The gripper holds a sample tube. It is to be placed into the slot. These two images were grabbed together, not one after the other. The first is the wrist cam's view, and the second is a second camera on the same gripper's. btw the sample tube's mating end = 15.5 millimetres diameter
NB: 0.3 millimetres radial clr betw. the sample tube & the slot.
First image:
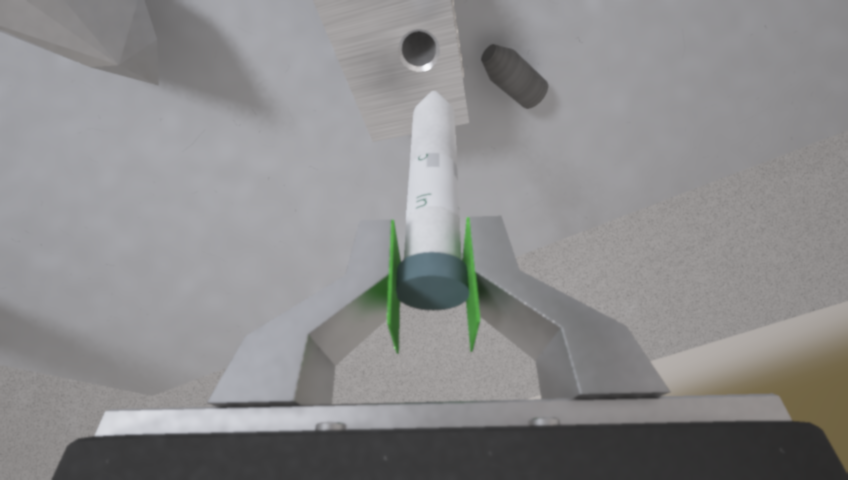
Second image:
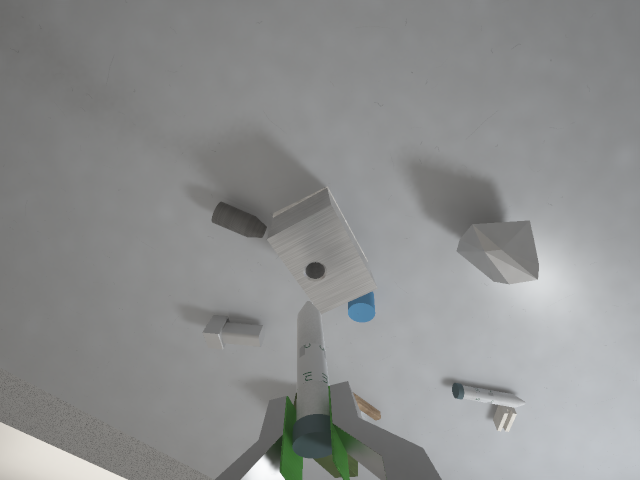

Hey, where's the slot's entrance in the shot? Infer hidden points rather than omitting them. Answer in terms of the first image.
[419, 51]
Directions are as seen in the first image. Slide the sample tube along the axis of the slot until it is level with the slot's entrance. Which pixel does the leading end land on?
[431, 49]
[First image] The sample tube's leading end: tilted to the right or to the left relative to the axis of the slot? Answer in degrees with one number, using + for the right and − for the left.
2
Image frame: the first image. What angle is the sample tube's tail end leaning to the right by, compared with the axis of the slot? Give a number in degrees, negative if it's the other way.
-2
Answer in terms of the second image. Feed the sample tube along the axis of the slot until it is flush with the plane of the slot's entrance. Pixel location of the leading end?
[308, 274]
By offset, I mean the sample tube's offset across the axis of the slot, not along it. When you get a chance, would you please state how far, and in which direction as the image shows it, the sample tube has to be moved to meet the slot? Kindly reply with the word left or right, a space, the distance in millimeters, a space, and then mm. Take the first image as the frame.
left 5.8 mm
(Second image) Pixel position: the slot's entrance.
[315, 271]
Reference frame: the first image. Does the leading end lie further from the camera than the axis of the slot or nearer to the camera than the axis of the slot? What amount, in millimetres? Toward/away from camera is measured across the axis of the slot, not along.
0.4 mm nearer
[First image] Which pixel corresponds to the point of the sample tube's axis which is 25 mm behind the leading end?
[433, 135]
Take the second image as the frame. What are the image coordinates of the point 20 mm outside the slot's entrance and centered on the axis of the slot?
[315, 286]
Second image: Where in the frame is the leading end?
[308, 303]
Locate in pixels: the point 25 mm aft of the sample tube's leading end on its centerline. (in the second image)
[310, 329]
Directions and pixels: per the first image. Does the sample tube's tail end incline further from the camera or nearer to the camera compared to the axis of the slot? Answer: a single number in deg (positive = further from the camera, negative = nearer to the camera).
0
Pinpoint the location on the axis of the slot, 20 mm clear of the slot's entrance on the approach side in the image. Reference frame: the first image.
[419, 74]
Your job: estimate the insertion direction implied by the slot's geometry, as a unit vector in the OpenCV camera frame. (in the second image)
[-0.04, -0.46, 0.89]
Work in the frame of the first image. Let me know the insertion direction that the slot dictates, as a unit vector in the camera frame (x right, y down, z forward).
[-0.01, -0.80, 0.59]
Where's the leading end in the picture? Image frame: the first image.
[434, 95]
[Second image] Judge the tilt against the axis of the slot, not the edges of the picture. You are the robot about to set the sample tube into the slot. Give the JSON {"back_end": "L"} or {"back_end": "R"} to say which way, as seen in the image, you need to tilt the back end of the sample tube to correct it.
{"back_end": "L"}
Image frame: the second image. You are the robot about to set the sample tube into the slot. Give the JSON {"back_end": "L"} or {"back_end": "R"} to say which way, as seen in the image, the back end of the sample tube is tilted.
{"back_end": "R"}
